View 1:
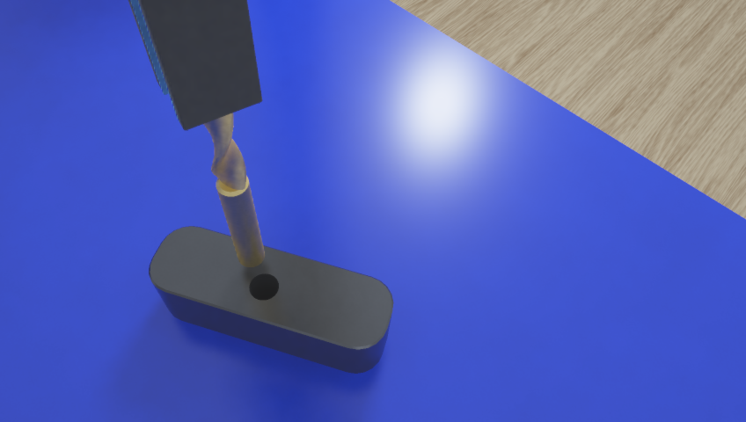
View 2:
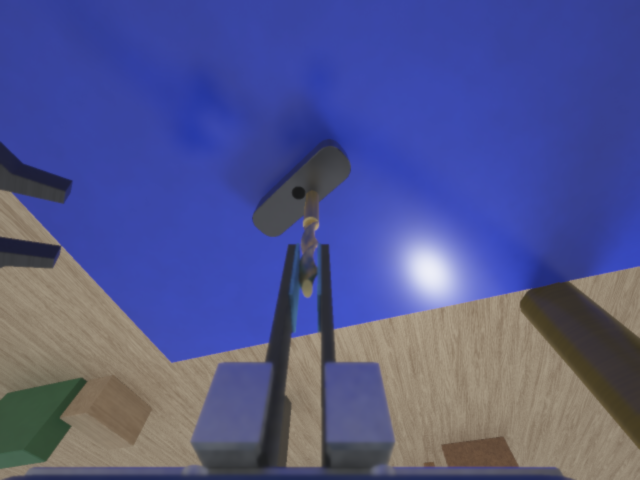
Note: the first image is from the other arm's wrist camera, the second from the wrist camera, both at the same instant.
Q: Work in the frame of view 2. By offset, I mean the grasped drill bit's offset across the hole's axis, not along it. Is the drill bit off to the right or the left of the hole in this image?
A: The right
